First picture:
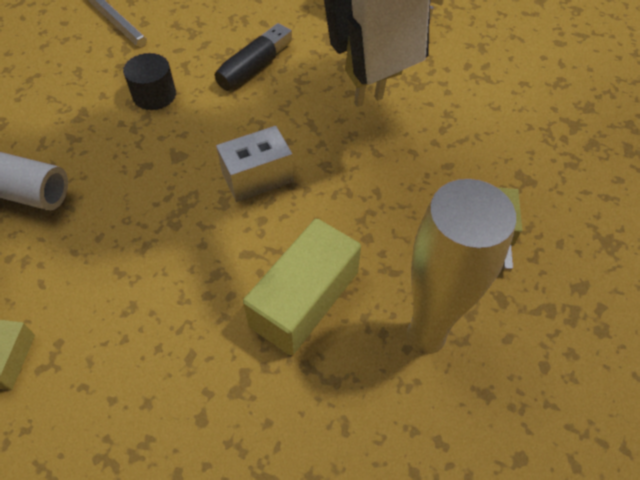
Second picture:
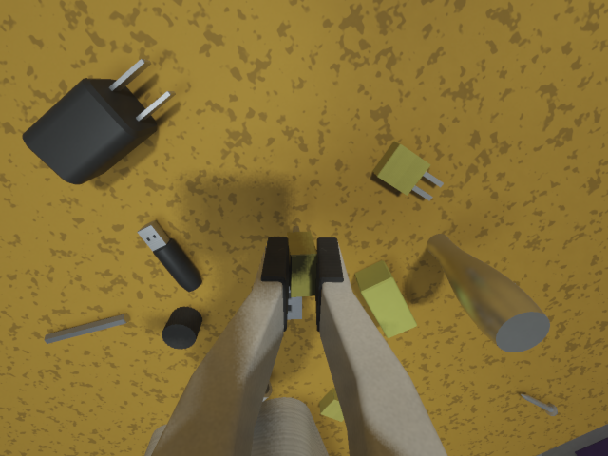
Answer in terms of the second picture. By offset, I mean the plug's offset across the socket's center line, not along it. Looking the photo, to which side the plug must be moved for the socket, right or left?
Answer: Left
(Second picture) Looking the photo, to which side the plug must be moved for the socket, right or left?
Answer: Left
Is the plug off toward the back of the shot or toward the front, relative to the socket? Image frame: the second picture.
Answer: Toward the front
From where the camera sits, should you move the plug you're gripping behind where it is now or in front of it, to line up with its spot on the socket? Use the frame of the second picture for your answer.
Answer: Behind
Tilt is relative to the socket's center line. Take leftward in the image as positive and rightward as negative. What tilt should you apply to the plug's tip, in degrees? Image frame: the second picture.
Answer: -3°
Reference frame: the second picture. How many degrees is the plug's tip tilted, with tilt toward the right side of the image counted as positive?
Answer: -3°
